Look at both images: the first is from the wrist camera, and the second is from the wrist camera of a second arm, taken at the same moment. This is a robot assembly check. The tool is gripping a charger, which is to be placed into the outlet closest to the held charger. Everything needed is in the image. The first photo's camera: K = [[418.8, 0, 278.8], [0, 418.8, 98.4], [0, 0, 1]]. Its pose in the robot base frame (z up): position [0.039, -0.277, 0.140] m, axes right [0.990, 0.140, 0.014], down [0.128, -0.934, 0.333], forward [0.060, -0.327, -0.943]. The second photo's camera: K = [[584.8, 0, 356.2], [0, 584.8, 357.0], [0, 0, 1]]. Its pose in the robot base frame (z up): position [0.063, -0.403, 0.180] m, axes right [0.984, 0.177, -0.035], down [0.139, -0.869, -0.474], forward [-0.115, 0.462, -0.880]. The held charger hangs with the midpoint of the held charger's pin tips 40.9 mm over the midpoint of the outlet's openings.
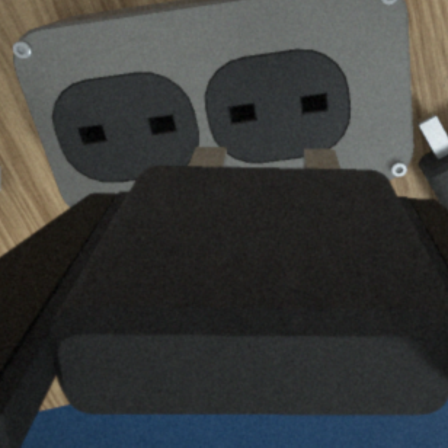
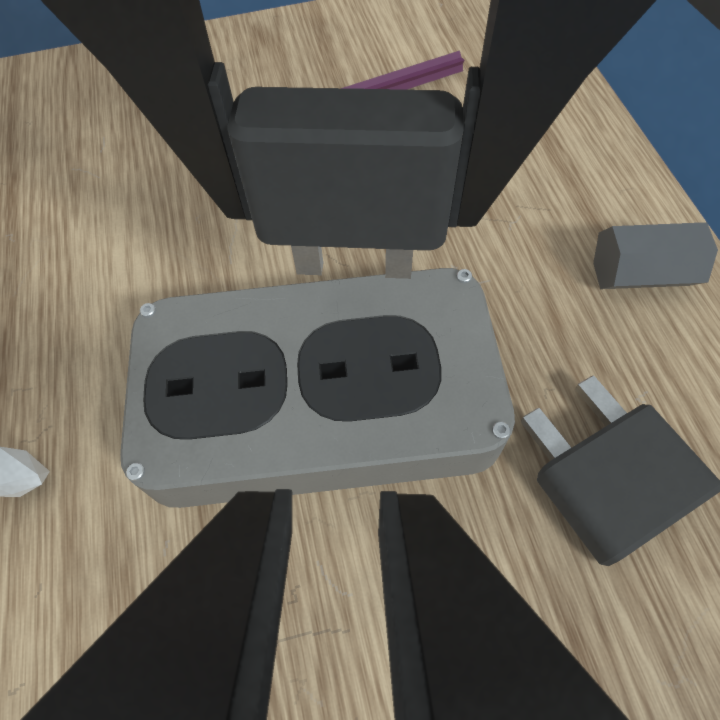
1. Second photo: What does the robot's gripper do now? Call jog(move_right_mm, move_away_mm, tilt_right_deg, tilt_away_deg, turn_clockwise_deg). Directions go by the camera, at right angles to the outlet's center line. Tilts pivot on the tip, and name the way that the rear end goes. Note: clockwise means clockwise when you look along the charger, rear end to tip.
jog(2.7, -5.4, 0, 0, -10)
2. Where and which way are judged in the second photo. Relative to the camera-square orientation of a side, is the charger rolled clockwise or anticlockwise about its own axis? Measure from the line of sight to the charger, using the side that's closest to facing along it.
Clockwise
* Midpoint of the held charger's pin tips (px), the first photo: (265, 155)
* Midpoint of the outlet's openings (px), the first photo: (278, 108)
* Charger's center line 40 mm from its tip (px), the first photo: (261, 313)
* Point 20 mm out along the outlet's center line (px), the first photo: (279, 136)
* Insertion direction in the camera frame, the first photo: [-0.01, -0.33, 0.94]
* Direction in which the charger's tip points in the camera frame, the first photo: [-0.02, -0.33, 0.94]
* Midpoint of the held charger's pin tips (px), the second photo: (354, 271)
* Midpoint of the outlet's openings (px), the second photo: (368, 365)
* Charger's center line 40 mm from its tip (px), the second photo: (346, 143)
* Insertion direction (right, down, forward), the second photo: [0.04, 0.47, 0.88]
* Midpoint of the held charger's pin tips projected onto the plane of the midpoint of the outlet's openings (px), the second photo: (359, 350)
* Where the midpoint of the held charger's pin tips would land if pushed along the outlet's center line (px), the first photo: (267, 92)
